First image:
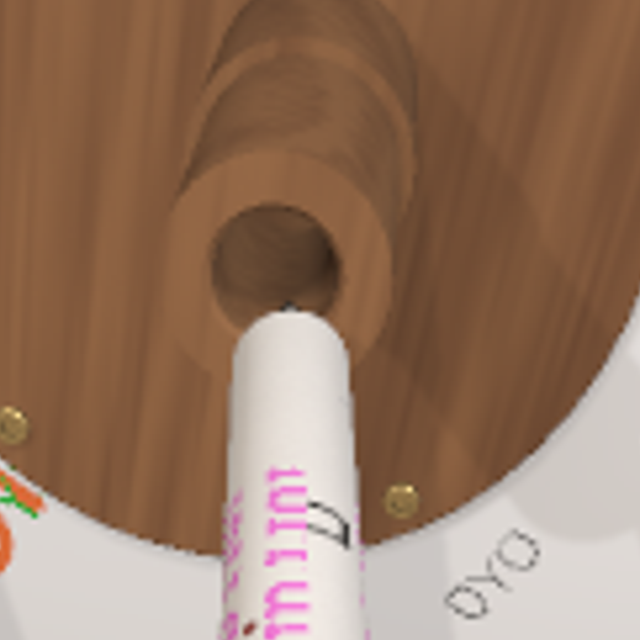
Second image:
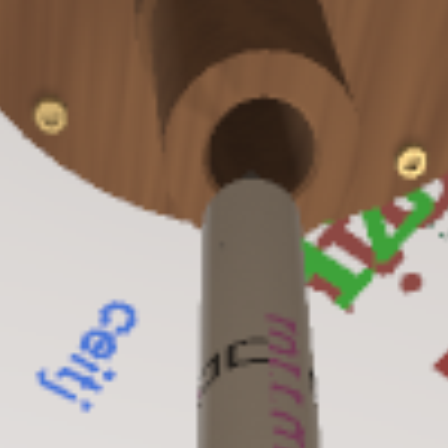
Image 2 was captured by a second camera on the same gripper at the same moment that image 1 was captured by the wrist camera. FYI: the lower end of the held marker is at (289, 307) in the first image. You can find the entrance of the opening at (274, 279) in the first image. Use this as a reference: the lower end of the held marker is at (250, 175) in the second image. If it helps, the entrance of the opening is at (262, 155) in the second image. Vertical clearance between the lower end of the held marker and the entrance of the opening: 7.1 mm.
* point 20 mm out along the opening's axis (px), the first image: (259, 346)
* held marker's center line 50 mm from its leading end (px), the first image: (292, 534)
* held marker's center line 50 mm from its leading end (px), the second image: (256, 368)
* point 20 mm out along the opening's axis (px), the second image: (276, 225)
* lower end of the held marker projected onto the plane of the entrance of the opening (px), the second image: (245, 152)
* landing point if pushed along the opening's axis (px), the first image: (293, 285)
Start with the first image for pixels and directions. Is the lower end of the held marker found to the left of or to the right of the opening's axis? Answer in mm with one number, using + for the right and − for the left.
2.5
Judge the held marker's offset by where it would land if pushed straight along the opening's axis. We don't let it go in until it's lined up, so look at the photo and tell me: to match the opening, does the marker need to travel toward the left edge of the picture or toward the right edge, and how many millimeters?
Toward the left edge, 2.5 mm
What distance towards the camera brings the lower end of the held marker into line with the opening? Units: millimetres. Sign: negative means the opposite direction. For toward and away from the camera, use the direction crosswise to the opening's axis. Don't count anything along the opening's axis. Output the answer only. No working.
0.1
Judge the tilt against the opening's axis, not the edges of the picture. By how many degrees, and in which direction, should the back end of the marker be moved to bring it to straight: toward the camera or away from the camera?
2°, toward the camera
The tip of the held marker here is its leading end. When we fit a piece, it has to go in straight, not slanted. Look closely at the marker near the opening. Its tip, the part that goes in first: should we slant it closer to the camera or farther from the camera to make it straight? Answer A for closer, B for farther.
B
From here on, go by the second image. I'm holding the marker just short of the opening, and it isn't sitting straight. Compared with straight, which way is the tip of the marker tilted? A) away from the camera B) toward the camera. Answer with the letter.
A
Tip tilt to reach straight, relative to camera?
4° toward the camera.
